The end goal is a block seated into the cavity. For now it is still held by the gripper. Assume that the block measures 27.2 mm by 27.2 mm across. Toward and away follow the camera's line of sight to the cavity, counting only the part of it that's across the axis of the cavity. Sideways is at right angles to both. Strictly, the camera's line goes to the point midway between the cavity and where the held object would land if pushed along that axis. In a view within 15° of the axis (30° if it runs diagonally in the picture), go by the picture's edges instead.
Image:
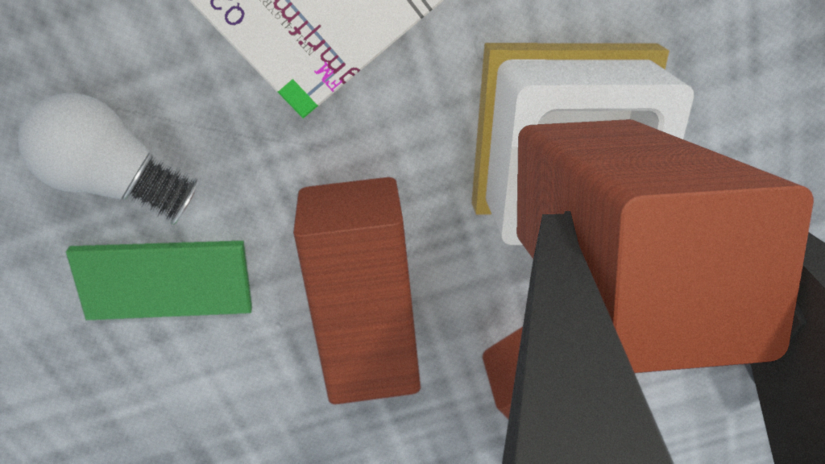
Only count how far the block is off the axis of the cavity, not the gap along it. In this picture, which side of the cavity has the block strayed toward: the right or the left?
It has strayed toward the left.
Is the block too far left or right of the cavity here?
left
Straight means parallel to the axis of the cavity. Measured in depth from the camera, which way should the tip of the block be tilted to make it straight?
Toward the camera
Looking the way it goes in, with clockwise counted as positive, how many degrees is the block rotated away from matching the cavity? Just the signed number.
-2.7
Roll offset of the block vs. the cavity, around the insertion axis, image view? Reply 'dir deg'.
ccw 2.7
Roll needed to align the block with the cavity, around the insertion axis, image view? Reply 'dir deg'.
cw 2.7
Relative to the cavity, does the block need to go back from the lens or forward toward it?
Back from the lens, 6 mm.
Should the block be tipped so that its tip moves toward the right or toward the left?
Its tip should move toward the right.
